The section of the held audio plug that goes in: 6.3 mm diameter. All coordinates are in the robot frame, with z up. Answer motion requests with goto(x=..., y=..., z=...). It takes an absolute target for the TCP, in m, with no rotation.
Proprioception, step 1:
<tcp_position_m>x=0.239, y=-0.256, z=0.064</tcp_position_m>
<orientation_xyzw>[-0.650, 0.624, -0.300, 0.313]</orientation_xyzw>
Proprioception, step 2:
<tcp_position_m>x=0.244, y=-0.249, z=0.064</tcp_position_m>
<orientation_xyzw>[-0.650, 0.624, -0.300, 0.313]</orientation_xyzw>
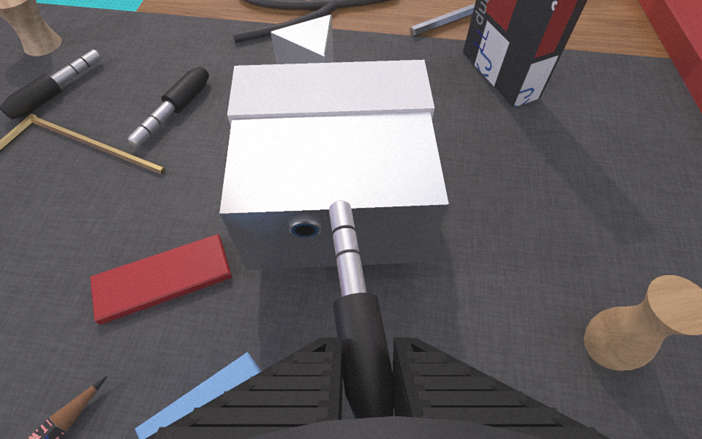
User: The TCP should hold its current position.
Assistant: goto(x=0.244, y=-0.249, z=0.064)
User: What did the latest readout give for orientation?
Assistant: [-0.650, 0.624, -0.300, 0.313]
